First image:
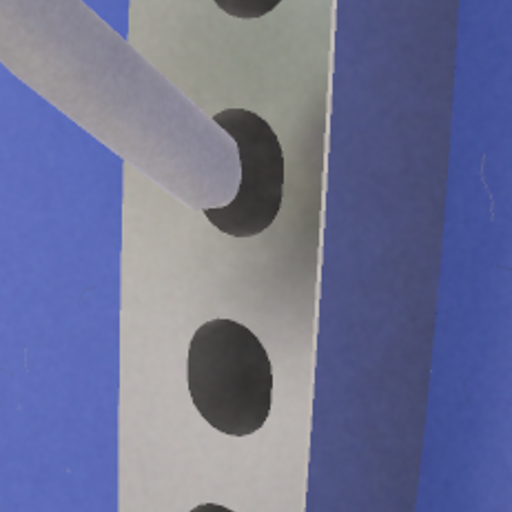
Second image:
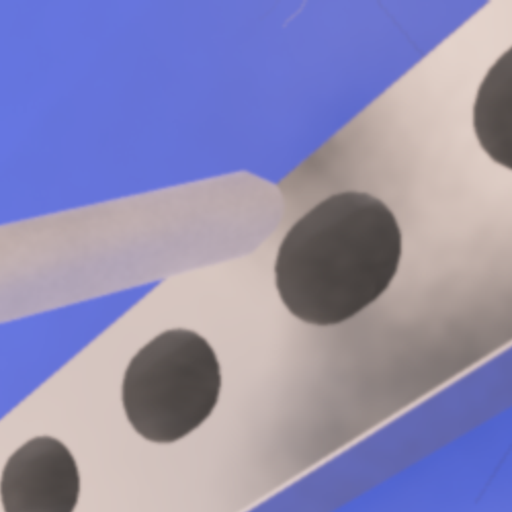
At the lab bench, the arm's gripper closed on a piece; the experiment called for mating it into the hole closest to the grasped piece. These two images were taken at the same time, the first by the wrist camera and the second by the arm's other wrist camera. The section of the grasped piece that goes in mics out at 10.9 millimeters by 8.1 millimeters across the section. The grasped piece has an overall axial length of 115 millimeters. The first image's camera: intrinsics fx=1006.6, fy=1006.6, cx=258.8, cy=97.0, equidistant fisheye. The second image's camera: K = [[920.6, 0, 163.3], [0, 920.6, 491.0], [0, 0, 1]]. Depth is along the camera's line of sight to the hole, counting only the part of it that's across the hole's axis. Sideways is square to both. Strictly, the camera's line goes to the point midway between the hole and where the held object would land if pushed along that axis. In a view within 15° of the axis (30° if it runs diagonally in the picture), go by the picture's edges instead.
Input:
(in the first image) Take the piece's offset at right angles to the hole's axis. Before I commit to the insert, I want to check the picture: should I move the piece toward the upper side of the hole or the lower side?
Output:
Move it toward the upper side in the picture.
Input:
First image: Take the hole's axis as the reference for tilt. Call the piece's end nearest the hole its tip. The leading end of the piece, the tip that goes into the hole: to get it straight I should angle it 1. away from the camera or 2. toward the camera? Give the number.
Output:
2
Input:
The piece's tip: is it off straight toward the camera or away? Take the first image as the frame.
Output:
Away, by 8°.
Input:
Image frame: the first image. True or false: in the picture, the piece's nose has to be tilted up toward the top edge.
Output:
True
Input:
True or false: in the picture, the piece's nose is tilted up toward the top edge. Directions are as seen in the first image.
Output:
False
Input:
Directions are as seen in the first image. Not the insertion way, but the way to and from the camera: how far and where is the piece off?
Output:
6.1 mm too close to the camera
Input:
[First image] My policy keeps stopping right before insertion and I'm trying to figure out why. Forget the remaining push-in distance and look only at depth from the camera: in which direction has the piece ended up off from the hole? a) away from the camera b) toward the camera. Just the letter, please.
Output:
b
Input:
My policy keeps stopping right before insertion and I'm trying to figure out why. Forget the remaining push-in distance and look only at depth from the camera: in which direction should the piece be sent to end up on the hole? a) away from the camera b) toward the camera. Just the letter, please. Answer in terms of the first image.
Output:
a
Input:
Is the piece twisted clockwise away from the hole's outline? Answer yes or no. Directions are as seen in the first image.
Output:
No
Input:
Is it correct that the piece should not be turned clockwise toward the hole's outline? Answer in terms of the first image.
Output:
No
